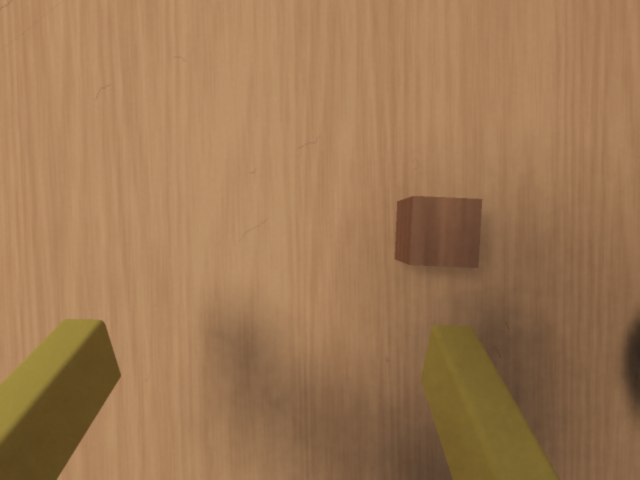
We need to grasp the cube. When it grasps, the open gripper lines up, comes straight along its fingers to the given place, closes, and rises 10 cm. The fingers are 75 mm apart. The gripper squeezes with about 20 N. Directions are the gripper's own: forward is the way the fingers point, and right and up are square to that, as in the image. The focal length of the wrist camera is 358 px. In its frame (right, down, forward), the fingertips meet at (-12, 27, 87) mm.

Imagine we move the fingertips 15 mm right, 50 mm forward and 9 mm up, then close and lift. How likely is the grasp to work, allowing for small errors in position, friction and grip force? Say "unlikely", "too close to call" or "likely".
unlikely
